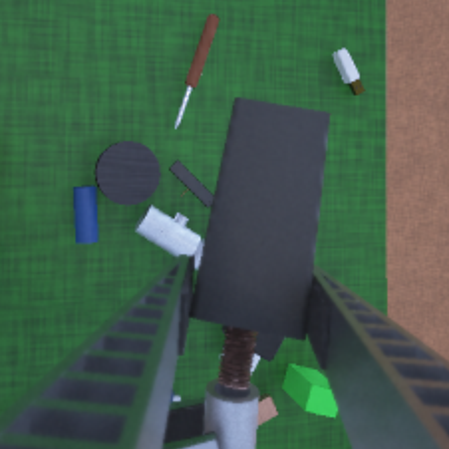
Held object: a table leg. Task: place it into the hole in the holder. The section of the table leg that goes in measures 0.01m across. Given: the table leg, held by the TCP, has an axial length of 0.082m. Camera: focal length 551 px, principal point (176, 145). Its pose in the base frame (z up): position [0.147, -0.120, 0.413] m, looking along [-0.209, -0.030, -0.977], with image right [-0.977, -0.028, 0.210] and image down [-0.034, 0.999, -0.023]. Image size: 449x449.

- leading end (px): (232, 383)
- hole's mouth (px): (232, 389)
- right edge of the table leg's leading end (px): (249, 387)
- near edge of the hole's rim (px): (231, 398)
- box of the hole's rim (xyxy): [214, 381, 250, 398]
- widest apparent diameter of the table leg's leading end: 33 px
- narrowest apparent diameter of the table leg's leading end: 9 px
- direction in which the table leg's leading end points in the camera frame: [-0.18, 0.98, -0.11]
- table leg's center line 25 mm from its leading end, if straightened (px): (238, 300)
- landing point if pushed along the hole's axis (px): (232, 391)
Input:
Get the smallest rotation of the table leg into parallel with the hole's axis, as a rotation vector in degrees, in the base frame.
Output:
[-7, 1, 9]
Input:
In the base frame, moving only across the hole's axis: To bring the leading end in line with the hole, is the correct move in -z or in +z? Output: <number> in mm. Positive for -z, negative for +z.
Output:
1.4
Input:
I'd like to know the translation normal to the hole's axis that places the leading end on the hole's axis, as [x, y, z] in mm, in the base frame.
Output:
[-0.5, -0.1, -1.4]
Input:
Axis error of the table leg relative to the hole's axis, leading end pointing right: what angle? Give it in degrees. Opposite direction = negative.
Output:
-6
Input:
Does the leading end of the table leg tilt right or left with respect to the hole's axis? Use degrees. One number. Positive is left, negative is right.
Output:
6
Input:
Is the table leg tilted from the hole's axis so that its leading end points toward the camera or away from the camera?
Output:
toward
